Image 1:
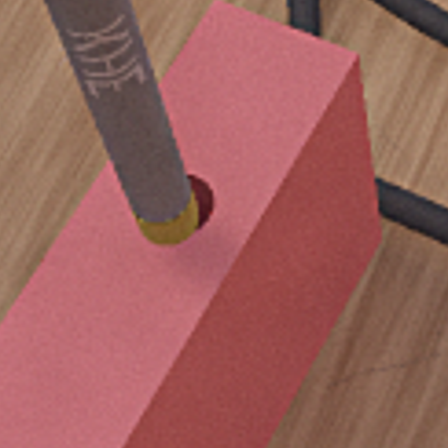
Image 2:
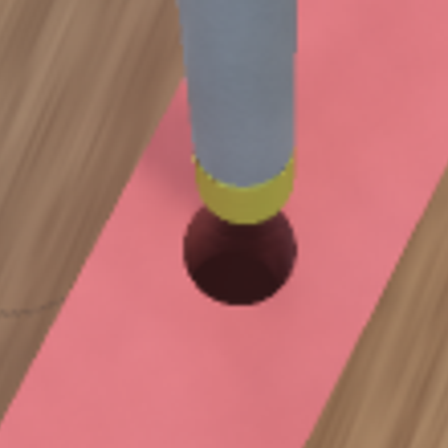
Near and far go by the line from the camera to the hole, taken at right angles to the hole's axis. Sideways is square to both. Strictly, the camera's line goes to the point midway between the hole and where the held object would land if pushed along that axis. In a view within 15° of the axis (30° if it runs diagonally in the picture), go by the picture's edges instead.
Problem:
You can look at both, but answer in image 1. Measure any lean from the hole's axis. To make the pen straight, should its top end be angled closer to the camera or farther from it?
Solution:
It should be angled farther from the camera.
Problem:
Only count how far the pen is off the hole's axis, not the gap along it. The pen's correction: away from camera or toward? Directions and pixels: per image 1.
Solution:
Away from the camera.
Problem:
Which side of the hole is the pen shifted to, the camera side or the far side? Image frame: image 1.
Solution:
The camera side, 4.9 mm.
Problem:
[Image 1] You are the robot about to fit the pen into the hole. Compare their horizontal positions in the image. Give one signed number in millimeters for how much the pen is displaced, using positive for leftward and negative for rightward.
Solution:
+1.9 mm
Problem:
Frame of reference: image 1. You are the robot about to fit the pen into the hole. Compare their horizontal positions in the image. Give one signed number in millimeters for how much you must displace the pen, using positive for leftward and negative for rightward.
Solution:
-1.9 mm
